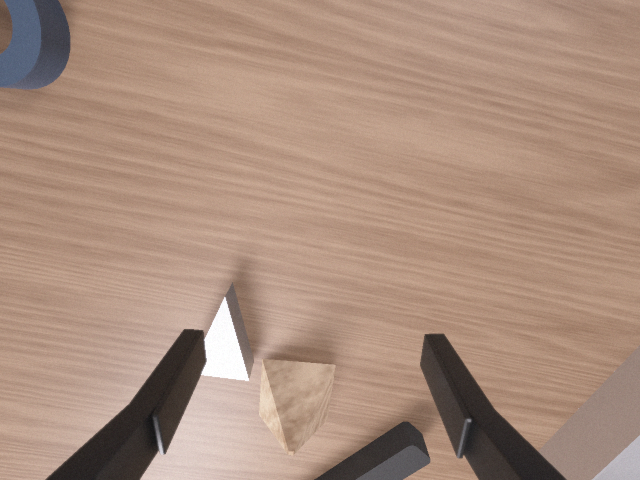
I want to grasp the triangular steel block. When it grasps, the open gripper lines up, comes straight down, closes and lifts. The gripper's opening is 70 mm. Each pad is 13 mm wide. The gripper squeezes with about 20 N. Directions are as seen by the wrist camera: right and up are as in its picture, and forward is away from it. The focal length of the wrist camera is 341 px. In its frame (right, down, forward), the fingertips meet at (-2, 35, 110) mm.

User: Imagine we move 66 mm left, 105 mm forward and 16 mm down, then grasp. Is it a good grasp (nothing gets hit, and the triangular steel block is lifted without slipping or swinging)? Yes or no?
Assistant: Yes
